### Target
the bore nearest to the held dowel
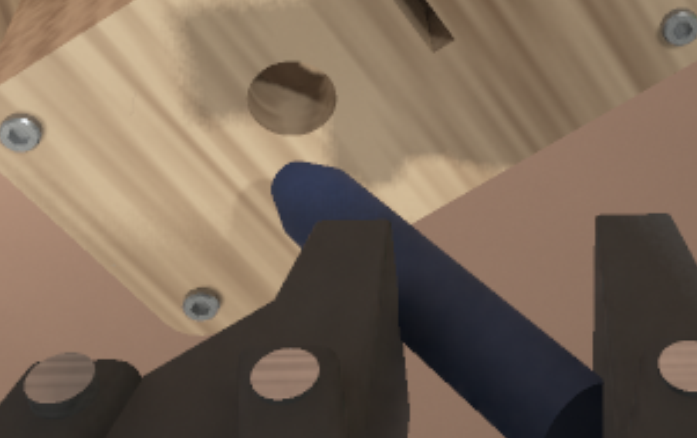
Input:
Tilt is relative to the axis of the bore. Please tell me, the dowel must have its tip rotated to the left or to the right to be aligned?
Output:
To the right.
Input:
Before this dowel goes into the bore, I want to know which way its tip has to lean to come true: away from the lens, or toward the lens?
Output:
Toward the lens
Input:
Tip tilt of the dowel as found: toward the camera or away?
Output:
As found, the tip is tilted 5° away from the camera.
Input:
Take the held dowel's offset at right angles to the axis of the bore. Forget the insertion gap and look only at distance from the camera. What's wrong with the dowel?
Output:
Too far from the camera.
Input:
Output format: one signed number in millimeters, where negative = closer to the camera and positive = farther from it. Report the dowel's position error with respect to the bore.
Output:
2.7
